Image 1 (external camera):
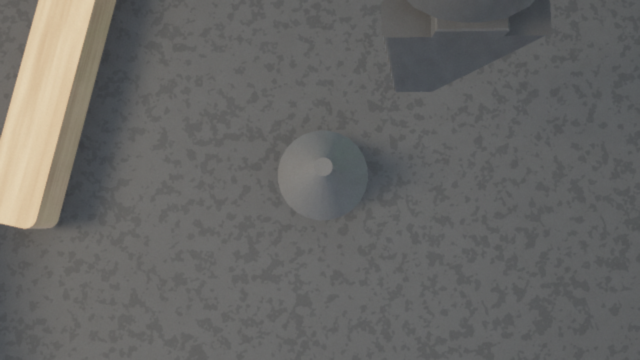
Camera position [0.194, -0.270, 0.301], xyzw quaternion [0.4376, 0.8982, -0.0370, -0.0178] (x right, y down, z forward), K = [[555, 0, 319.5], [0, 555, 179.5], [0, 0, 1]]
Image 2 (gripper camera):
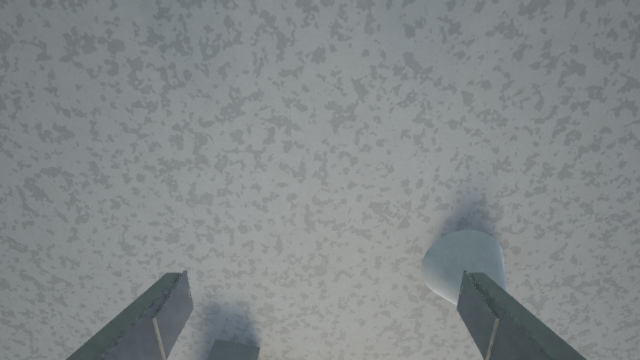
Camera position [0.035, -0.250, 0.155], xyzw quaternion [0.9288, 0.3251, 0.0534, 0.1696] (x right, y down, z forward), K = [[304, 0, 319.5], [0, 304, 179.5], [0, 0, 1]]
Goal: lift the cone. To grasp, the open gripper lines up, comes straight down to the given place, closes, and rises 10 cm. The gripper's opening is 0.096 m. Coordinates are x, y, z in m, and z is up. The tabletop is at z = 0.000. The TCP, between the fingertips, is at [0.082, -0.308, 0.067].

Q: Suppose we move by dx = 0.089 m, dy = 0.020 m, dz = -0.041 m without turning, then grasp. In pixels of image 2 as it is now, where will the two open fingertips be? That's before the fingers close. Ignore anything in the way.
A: [388, 298] and [572, 299]

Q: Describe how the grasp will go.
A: It's held firmly, and lifts cleanly.

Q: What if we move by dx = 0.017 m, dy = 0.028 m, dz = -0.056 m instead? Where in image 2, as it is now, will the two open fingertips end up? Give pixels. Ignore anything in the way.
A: [290, 197] and [477, 196]

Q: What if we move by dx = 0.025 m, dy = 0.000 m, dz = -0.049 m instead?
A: [270, 250] and [453, 250]

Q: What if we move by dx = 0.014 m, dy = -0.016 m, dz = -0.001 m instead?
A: [201, 332] and [451, 333]
